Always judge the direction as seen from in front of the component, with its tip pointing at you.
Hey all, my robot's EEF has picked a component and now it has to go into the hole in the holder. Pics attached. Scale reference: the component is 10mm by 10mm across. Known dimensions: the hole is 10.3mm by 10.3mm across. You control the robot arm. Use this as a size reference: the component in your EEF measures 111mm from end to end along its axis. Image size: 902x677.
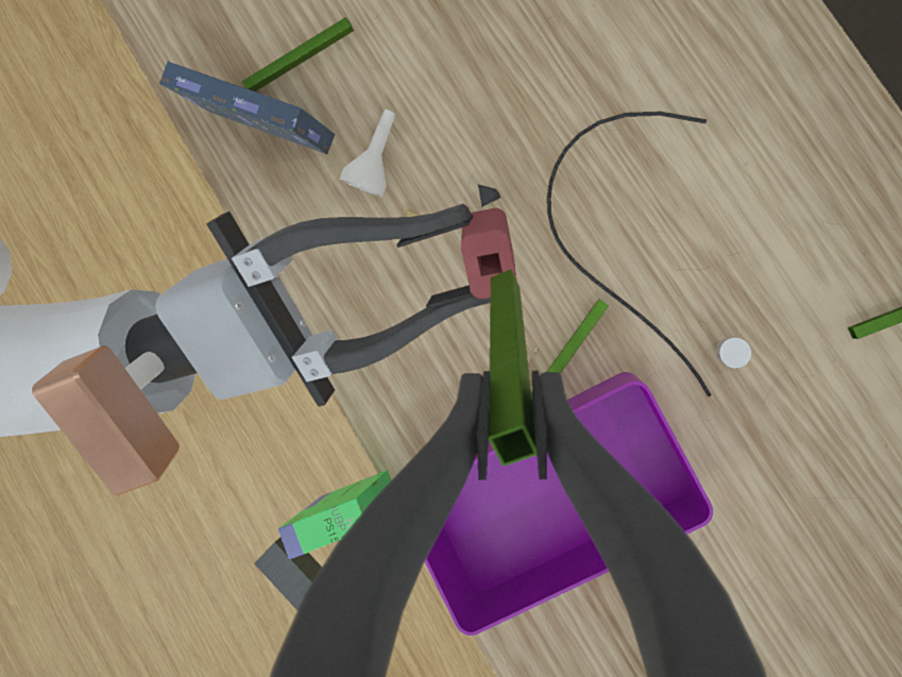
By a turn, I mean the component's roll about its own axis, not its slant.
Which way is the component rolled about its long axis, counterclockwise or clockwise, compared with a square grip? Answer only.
clockwise
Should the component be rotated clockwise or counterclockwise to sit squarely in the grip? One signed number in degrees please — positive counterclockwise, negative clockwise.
21.7
